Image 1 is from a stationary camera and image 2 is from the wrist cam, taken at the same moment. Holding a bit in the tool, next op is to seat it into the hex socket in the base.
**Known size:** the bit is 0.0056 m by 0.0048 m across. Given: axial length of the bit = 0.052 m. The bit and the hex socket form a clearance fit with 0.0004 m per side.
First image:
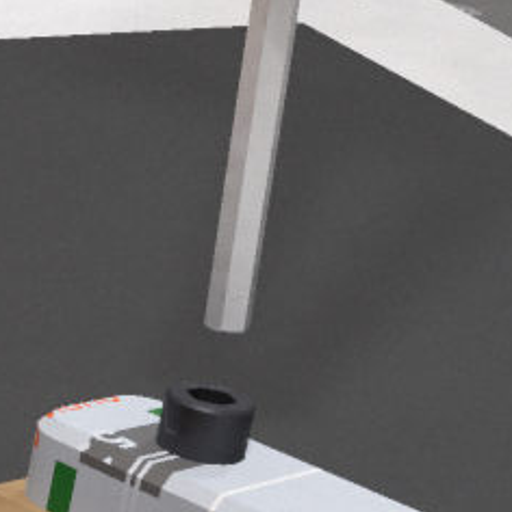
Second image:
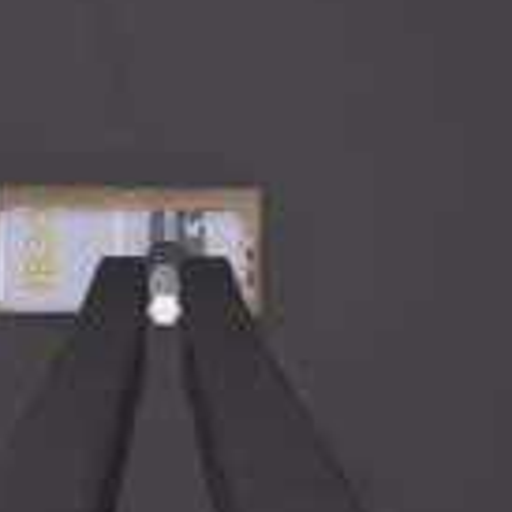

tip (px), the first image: (226, 327)
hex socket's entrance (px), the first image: (211, 396)
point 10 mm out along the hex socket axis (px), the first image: (229, 317)
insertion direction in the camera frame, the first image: [-0.15, 0.92, 0.37]
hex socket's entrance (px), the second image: (166, 270)
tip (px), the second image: (164, 275)
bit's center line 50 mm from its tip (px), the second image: (164, 307)
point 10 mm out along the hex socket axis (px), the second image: (164, 276)
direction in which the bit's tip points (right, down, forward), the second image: [0.00, 0.06, 1.00]
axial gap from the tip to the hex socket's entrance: 9 mm
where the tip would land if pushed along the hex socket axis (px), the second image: (166, 269)
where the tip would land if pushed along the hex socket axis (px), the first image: (211, 396)

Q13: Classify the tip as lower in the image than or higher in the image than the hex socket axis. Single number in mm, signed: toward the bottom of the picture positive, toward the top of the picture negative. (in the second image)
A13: 0

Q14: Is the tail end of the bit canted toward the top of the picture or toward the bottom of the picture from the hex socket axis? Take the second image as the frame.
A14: up

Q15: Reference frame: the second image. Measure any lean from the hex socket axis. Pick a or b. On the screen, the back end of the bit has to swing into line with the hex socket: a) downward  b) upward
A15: a

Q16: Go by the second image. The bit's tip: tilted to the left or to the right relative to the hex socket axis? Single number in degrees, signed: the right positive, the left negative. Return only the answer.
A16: -3

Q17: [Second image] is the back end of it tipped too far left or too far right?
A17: right

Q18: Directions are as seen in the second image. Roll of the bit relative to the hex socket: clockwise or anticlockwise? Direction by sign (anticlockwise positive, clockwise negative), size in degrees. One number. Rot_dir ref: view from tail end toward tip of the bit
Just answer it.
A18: 21
